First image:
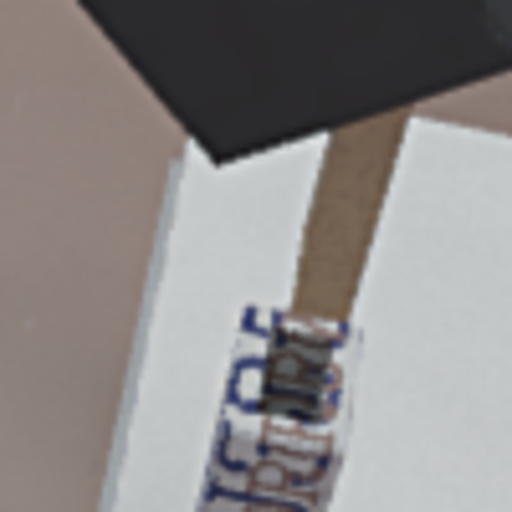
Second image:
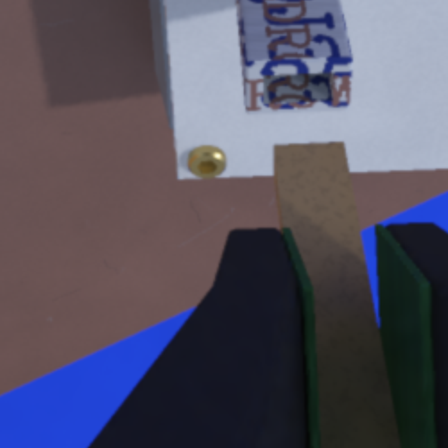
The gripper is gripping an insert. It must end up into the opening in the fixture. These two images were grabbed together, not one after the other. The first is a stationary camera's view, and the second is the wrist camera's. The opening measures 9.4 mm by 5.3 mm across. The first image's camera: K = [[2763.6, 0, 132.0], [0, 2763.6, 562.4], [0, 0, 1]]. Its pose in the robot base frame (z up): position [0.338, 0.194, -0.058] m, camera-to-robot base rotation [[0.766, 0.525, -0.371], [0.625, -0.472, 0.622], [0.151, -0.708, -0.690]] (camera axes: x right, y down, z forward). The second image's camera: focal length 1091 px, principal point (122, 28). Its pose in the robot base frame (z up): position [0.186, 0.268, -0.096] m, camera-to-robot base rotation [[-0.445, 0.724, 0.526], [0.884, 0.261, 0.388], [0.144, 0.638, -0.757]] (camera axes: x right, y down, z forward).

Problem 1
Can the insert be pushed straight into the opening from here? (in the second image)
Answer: Yes. It's lined up and straight, so slide it straight in.
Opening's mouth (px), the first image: (295, 375)
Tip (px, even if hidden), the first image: (324, 280)
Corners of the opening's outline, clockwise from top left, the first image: (270, 325), (334, 338), (321, 426), (255, 412)
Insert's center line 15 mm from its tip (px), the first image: (363, 141)
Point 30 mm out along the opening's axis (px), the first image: (368, 105)
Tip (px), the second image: (307, 152)
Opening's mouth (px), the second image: (298, 88)
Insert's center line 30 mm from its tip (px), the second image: (339, 365)
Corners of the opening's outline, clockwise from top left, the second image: (263, 75), (334, 72), (333, 100), (262, 103)
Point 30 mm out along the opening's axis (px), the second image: (325, 273)
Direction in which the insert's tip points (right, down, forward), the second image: [0.02, -0.66, 0.75]
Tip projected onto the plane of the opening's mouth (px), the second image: (298, 89)
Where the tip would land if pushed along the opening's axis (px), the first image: (298, 375)

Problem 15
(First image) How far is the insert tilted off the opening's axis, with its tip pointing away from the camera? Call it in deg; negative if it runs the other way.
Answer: 0
